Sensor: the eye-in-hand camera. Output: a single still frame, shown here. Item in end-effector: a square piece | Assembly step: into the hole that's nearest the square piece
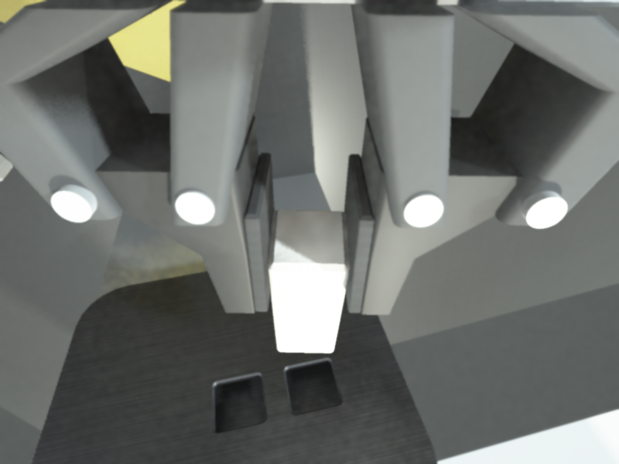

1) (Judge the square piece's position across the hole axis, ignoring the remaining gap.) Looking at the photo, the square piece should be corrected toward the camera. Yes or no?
Yes

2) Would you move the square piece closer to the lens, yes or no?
Yes

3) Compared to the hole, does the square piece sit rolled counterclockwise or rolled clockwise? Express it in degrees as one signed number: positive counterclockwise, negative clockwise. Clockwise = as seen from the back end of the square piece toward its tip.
-12.3

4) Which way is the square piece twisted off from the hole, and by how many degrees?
Clockwise, 12.3°

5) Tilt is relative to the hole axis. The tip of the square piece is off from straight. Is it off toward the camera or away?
away

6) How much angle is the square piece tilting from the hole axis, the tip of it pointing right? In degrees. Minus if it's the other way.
-3.5
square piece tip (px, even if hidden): (305, 327)
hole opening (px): (312, 385)
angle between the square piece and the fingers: 12.7°
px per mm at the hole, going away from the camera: 3.3
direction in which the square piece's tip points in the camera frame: [-0.02, 0.62, 0.78]
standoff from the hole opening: 24.8 mm
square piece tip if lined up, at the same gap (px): (307, 336)
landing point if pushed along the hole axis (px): (310, 376)
